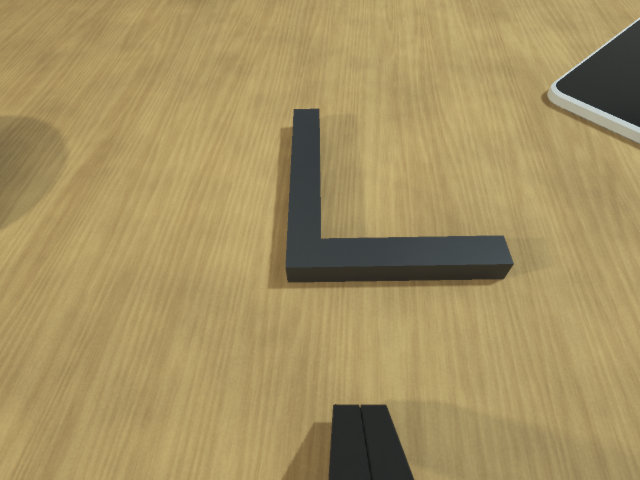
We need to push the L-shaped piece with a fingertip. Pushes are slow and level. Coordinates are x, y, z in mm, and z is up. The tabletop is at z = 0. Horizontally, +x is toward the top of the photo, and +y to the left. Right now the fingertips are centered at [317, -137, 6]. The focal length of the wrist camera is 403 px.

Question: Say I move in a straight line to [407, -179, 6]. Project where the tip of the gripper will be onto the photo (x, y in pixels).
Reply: [439, 208]

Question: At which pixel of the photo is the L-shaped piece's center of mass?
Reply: [346, 212]

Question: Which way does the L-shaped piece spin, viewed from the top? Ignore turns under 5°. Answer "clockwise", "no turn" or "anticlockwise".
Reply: anticlockwise
